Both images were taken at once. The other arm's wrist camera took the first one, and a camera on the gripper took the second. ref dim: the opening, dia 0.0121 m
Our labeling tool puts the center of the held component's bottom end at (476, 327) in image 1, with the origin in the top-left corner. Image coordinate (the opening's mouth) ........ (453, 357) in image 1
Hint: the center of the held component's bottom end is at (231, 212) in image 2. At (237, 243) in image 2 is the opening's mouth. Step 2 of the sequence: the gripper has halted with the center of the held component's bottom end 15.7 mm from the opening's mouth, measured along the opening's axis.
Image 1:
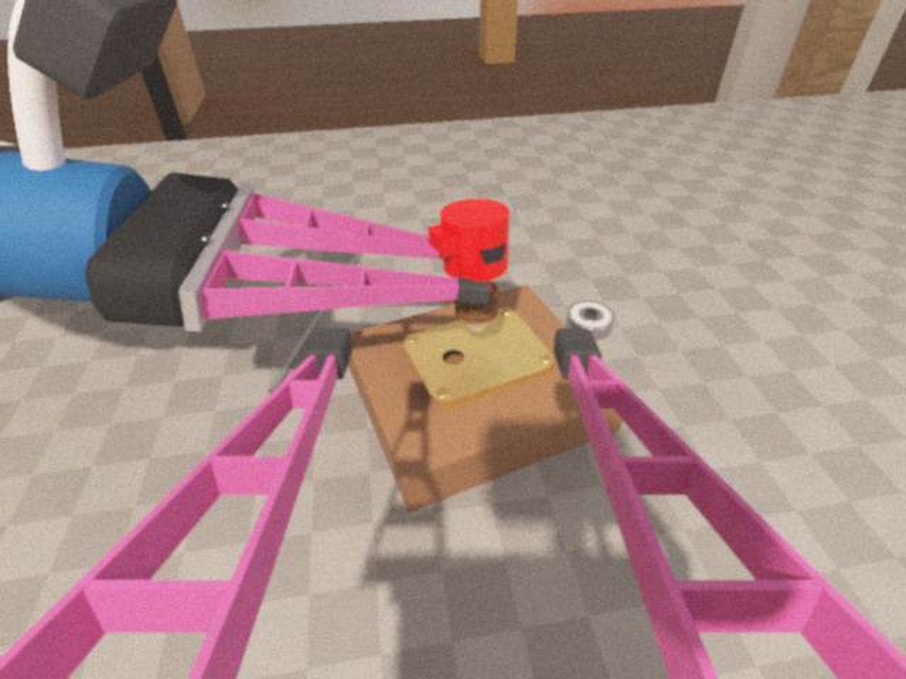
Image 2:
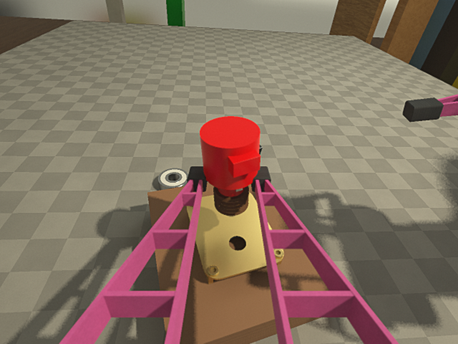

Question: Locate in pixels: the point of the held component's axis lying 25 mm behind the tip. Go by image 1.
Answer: (476, 287)

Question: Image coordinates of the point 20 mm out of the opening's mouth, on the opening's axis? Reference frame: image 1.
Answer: (452, 329)

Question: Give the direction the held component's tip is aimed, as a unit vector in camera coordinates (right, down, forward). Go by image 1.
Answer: [0.04, 0.80, 0.60]

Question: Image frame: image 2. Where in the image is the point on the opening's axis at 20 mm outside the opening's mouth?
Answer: (240, 224)

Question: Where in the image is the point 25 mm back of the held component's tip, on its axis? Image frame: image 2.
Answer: (231, 186)

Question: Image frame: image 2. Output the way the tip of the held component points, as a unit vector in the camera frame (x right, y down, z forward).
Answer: [0.02, 0.76, 0.65]

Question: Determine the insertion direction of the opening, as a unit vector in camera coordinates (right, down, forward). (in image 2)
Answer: [-0.06, 0.78, 0.63]

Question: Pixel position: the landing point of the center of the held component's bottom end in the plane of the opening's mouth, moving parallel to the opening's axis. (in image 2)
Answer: (230, 227)

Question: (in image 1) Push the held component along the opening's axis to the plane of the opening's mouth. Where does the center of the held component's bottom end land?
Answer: (476, 349)

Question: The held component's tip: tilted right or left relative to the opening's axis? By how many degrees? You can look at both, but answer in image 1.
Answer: 2.0° right

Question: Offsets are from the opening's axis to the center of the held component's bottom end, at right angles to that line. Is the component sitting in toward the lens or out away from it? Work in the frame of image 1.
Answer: out

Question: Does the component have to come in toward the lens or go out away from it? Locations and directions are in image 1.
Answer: in

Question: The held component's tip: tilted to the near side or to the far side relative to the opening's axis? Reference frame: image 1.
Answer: near side
